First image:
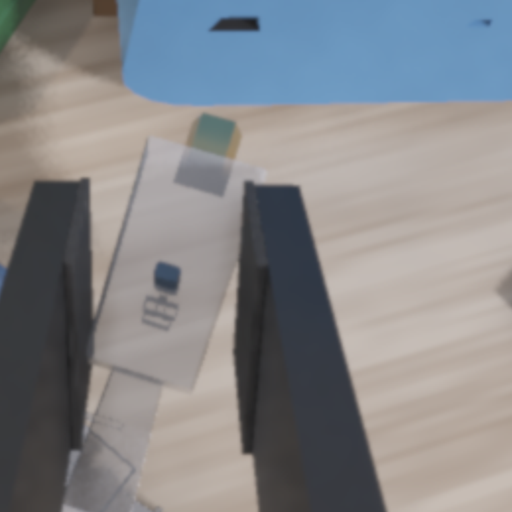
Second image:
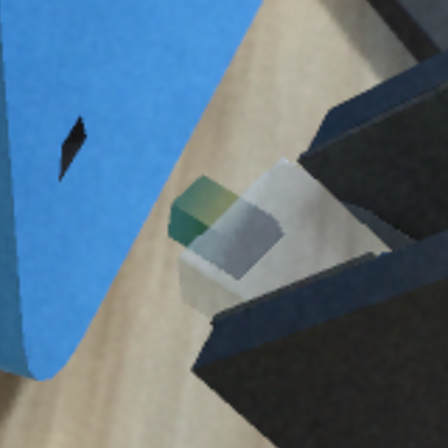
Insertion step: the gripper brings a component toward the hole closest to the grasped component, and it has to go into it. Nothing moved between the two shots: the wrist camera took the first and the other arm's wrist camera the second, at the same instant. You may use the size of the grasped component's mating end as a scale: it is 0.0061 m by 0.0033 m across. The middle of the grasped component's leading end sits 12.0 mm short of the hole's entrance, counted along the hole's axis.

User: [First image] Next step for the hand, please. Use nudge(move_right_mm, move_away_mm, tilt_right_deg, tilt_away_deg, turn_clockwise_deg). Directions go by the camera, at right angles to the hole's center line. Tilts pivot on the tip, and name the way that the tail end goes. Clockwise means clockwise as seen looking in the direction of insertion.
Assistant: nudge(3.1, 0.6, 21, 4, 8)
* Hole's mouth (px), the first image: (236, 24)
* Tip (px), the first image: (218, 122)
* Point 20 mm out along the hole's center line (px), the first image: (251, 187)
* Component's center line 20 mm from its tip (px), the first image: (167, 283)
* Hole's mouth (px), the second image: (72, 144)
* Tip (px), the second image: (187, 200)
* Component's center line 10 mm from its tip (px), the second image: (279, 257)
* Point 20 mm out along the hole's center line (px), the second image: (287, 197)
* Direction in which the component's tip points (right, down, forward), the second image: [-0.75, -0.40, 0.53]
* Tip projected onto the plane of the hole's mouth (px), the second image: (58, 168)
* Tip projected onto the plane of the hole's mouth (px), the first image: (210, 25)

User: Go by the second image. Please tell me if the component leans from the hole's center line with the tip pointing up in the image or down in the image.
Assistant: Up

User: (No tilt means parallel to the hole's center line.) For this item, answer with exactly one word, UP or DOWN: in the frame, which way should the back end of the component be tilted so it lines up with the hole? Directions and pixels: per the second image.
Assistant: UP

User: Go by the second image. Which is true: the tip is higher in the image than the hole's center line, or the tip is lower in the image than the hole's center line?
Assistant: Lower
